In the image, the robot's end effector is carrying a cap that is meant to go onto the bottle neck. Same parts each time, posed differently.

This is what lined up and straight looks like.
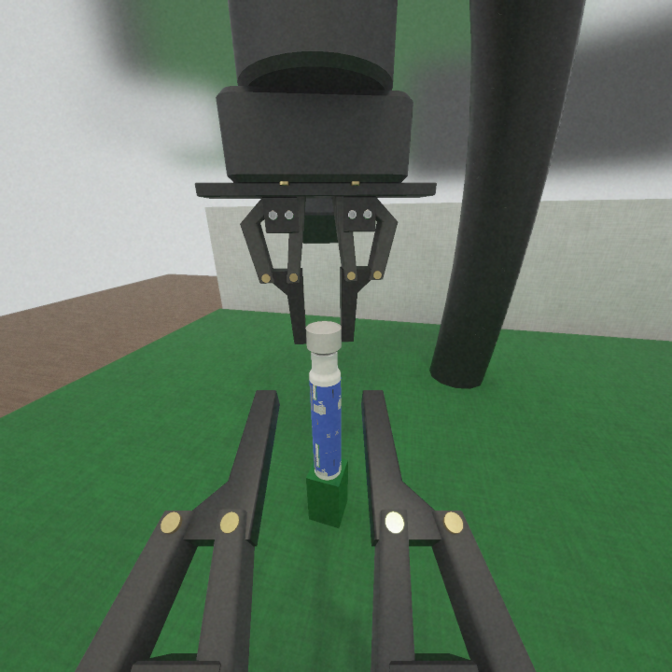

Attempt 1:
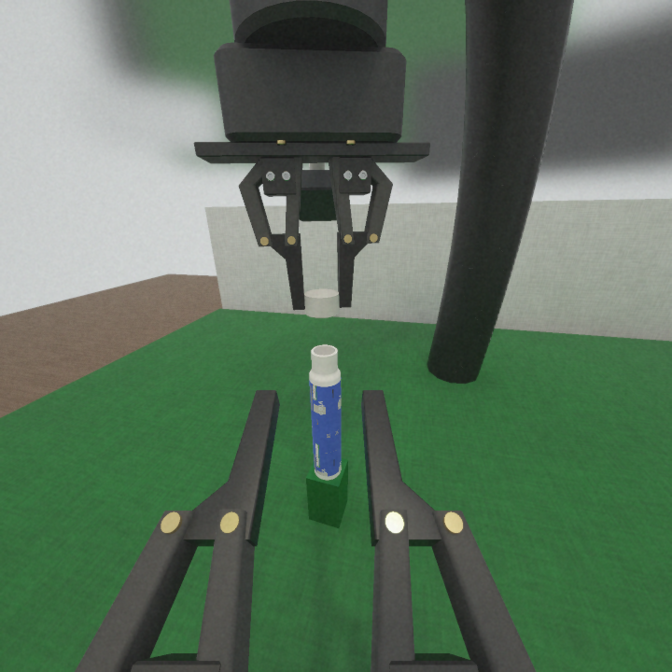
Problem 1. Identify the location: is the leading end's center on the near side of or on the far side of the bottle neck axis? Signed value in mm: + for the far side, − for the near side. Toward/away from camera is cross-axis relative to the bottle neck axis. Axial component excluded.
11.8
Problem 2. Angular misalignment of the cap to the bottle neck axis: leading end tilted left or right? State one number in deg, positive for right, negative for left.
1
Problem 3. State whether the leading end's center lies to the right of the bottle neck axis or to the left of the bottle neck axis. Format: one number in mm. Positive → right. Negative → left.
-0.5
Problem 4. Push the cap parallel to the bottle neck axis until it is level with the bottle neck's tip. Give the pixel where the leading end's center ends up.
[323, 342]

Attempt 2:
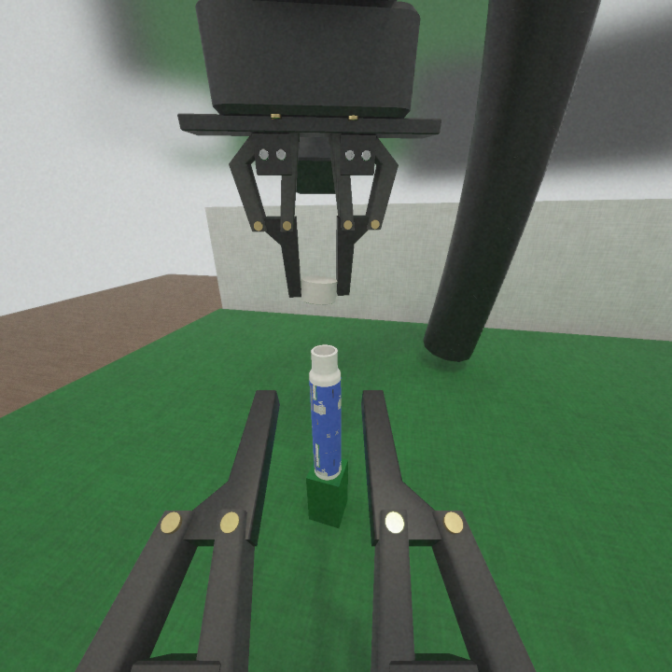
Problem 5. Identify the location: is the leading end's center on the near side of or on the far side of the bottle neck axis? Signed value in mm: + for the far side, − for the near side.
10.0
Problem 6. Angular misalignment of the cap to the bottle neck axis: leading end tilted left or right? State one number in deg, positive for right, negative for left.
-5
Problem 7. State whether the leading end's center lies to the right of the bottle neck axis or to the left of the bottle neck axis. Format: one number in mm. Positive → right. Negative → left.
-2.6
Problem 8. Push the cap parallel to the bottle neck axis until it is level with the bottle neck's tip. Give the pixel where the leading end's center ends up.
[320, 344]

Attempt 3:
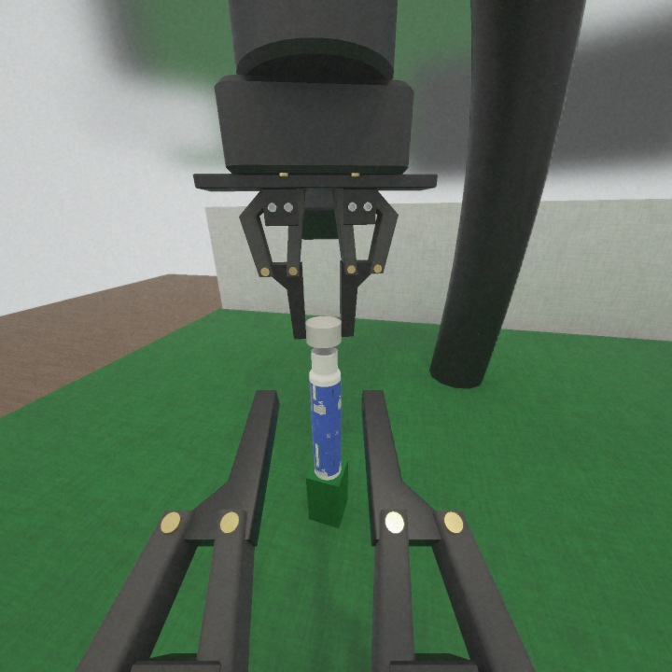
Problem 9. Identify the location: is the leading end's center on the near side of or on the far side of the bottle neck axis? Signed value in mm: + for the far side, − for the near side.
-0.1
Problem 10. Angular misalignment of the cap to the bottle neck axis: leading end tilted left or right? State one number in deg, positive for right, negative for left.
0
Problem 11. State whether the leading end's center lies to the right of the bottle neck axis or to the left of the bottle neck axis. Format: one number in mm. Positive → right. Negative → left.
0.0
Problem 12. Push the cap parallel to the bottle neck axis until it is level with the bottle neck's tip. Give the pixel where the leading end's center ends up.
[324, 350]

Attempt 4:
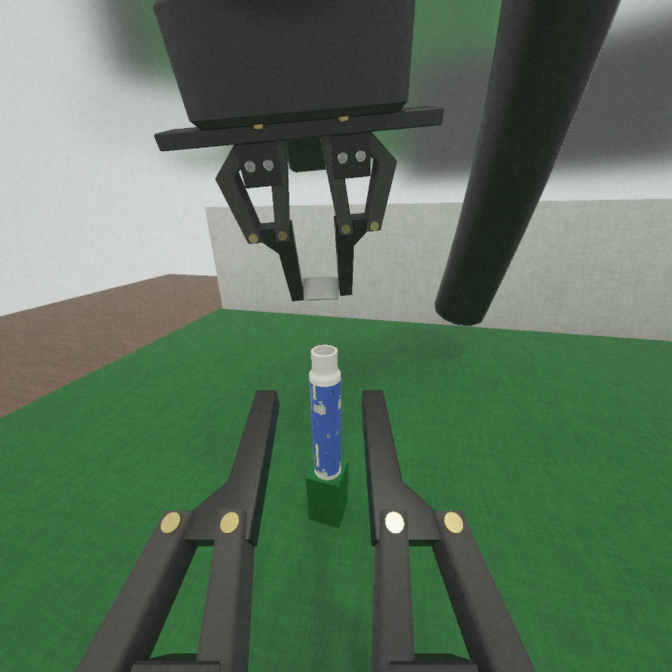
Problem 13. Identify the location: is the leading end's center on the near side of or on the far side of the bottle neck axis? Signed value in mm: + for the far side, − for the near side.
8.2
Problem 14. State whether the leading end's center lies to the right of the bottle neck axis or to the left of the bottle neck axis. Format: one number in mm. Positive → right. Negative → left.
-0.8
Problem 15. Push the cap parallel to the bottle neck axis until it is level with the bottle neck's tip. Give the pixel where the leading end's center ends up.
[322, 345]

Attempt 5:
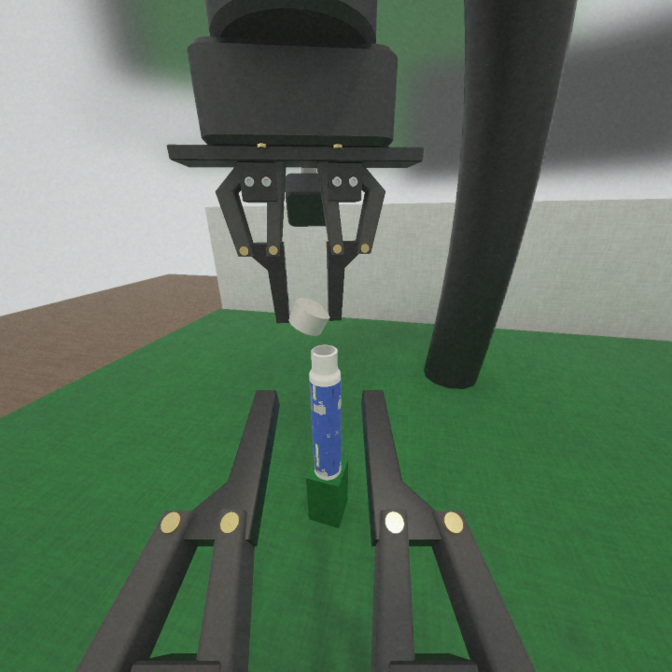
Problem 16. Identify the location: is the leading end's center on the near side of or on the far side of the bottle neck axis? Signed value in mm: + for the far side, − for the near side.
-0.3
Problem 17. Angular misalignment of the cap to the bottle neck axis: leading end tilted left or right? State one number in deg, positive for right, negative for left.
-28
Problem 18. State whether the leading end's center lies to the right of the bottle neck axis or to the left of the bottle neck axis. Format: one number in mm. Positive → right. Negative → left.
-11.6
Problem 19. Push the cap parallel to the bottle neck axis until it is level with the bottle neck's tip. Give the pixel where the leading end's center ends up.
[306, 351]

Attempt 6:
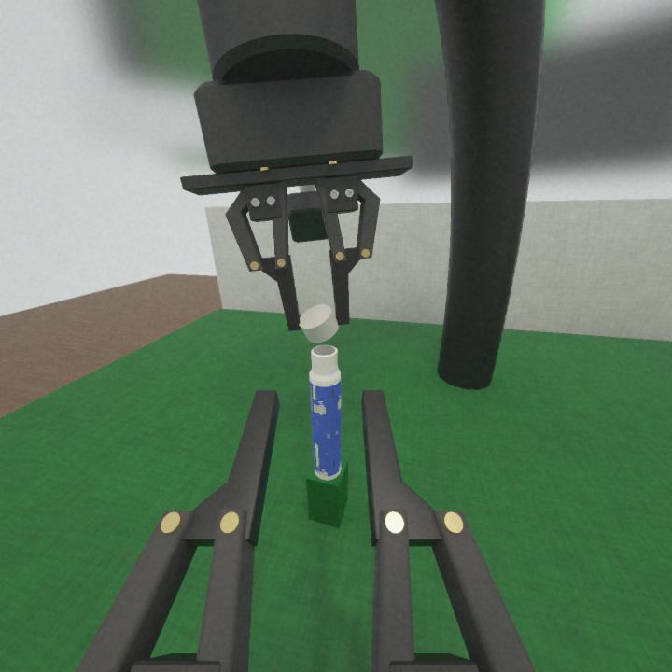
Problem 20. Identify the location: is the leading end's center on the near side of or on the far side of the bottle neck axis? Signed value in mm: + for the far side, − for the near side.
6.1
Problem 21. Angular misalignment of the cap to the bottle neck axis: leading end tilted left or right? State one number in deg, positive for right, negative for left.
22
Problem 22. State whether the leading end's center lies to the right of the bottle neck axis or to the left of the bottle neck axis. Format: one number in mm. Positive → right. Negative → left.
-0.5
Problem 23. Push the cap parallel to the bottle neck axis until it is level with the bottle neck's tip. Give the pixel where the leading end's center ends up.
[323, 346]
